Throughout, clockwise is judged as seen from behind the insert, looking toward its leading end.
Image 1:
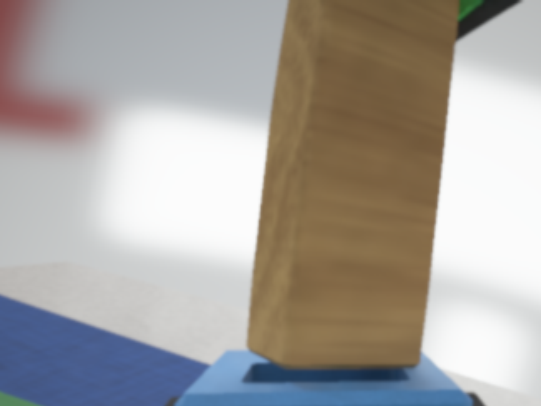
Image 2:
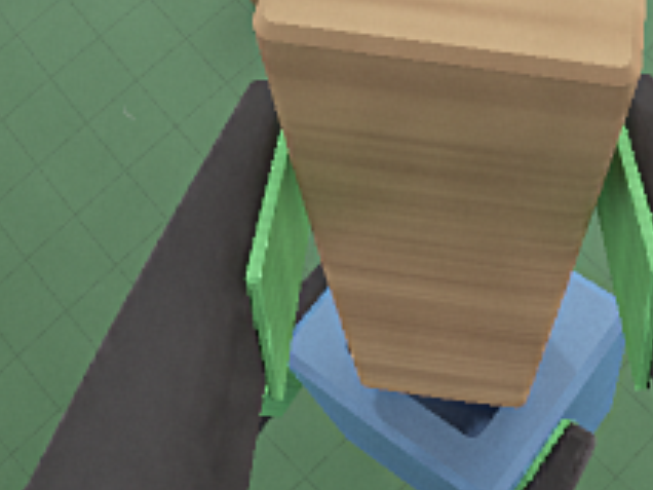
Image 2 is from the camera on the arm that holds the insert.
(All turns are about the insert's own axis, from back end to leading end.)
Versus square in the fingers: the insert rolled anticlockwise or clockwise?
Clockwise
